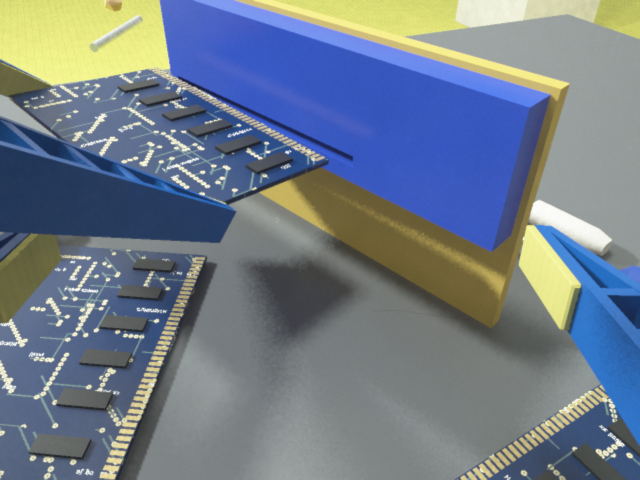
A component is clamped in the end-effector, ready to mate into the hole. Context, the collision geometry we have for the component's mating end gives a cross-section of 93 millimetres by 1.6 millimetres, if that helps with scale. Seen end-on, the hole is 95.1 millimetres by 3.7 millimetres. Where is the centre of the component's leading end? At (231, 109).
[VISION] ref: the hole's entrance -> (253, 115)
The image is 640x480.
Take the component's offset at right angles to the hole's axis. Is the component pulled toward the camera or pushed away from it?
pulled
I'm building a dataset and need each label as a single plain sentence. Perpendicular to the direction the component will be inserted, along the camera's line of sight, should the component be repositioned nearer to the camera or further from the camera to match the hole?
It should be repositioned further from the camera.
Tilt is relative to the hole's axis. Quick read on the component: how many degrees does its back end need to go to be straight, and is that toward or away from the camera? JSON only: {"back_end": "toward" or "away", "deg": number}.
{"back_end": "away", "deg": 2}
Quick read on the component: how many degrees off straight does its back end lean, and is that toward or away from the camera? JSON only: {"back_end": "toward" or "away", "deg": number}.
{"back_end": "toward", "deg": 2}
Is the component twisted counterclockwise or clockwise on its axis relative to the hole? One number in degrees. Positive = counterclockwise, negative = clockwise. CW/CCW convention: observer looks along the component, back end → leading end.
-2
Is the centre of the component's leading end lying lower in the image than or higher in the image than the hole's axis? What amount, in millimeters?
4.6 mm higher
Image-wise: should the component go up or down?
Down
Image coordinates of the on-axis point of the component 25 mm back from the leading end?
(169, 126)
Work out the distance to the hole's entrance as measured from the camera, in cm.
20.2 cm
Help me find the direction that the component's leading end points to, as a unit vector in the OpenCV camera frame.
[0.70, -0.36, 0.62]
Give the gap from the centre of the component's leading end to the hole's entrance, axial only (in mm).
9.2
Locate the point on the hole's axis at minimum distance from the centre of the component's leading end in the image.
(233, 123)
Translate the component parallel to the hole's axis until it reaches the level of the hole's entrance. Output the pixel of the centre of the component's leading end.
(252, 101)
